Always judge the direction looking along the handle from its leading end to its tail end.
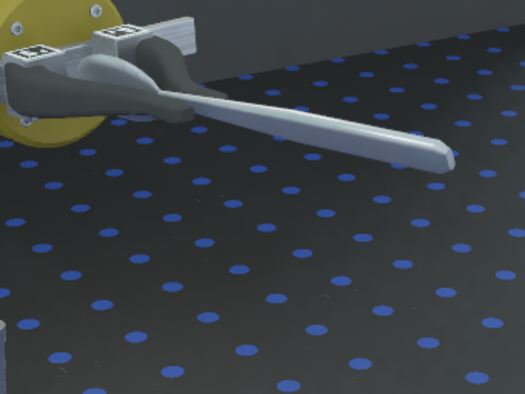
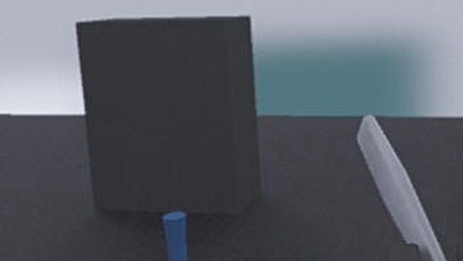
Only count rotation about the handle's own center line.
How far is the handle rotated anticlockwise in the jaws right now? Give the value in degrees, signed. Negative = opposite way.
19

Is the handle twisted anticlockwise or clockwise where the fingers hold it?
anticlockwise
